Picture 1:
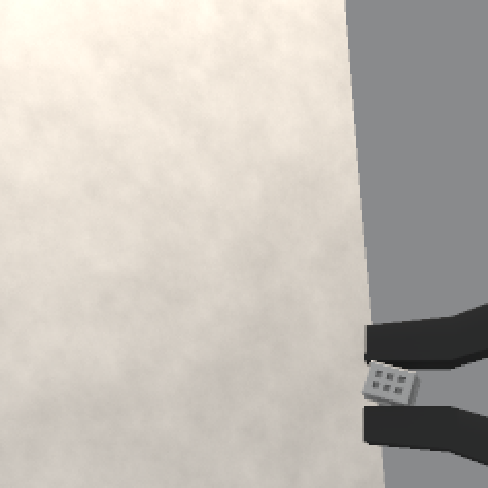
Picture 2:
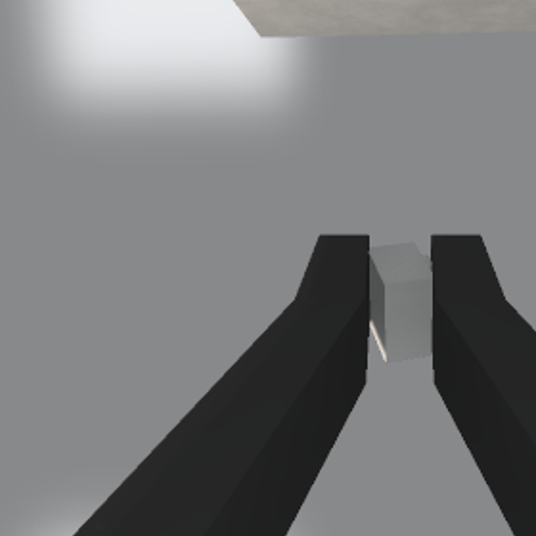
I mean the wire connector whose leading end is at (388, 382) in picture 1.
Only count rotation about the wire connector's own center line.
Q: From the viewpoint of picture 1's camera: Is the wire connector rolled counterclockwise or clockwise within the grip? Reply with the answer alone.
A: clockwise
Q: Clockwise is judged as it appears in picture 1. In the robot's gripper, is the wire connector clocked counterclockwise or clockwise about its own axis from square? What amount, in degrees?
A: 15 degrees clockwise
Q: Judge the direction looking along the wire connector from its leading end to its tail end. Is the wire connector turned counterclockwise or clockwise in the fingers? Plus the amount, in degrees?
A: 15 degrees clockwise
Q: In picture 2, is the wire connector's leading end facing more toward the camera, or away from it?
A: away
